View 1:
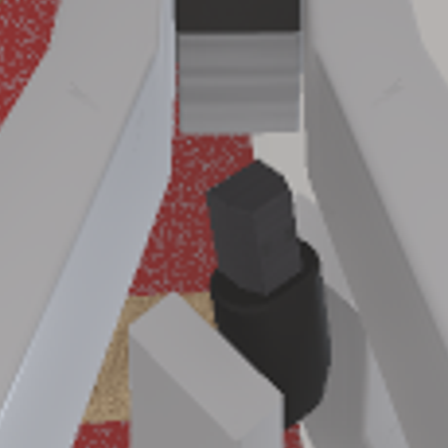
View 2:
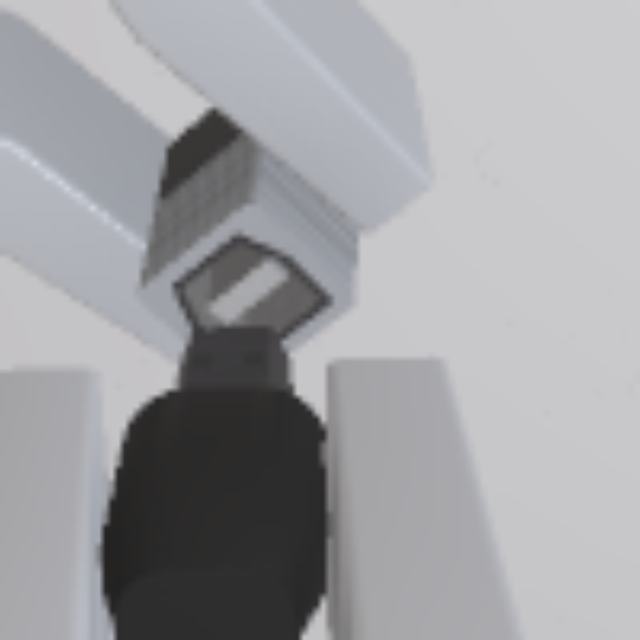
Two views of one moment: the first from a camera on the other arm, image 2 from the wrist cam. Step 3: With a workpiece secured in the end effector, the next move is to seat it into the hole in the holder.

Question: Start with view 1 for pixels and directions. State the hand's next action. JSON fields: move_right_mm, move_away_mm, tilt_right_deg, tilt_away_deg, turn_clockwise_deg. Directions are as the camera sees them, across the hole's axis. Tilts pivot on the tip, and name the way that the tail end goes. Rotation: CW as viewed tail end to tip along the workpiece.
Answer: {"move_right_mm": -1.2, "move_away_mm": 1.1, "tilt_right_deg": -6, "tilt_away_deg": 5, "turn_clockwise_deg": -39}
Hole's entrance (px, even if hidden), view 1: (239,96)
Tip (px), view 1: (251,187)
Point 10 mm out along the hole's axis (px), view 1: (241,164)
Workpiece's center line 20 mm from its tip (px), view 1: (272,320)
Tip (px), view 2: (236,372)
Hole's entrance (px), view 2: (245,298)
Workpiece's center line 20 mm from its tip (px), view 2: (219,511)
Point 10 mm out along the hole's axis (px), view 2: (236,371)
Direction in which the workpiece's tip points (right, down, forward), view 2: [0.04, -0.44, 0.90]
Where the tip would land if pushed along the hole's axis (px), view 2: (247,281)
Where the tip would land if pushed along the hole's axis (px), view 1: (250,102)
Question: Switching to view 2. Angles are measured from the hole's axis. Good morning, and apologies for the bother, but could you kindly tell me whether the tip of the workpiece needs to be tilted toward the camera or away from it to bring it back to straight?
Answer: Toward
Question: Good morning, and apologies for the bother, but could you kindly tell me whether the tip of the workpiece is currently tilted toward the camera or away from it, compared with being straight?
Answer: Away
